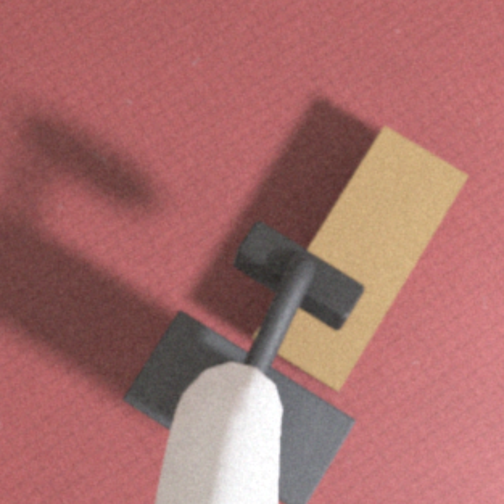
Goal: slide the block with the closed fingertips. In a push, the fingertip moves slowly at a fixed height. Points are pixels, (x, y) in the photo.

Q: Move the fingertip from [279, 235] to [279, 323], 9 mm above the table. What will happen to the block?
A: It slides, and turns counterclockwise by about 10° (seen from above).
